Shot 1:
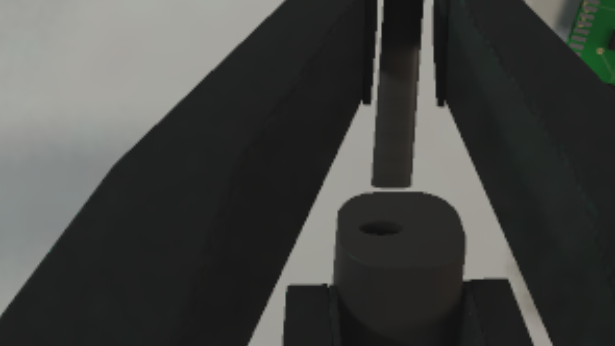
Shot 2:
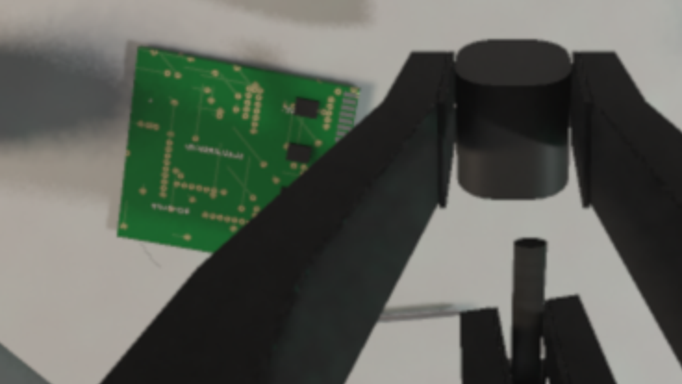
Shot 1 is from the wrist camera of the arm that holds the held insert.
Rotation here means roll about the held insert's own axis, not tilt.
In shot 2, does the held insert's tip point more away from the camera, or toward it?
Toward
